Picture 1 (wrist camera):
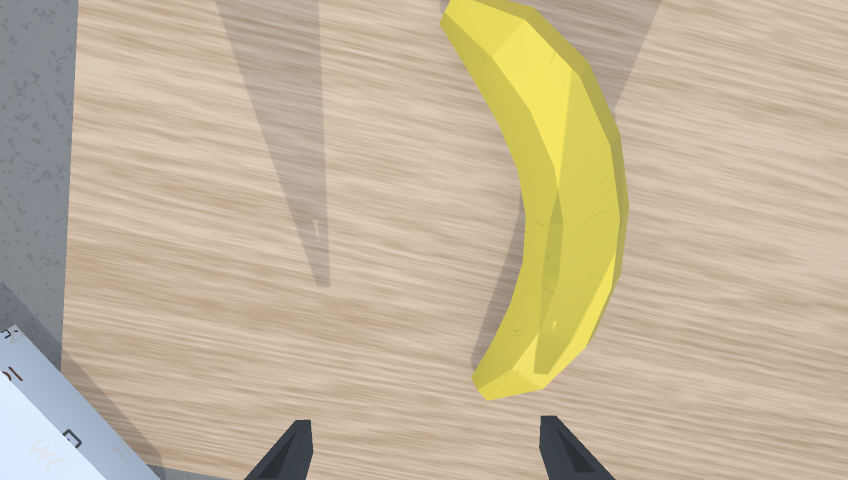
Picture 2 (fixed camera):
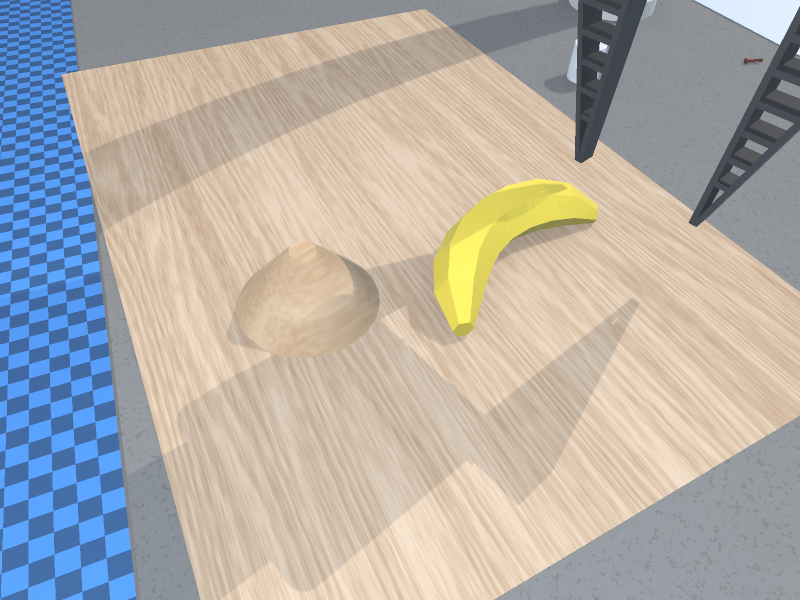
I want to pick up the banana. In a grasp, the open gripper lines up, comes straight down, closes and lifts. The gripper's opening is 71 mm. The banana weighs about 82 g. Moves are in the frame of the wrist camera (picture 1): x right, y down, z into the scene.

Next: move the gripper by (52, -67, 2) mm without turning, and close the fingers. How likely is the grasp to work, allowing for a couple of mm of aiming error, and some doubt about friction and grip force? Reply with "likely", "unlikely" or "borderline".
borderline

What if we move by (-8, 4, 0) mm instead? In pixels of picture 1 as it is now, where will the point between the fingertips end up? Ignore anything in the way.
(400, 446)

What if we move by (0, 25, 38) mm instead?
(425, 461)

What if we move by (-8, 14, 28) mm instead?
(405, 442)

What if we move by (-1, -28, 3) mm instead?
(423, 340)
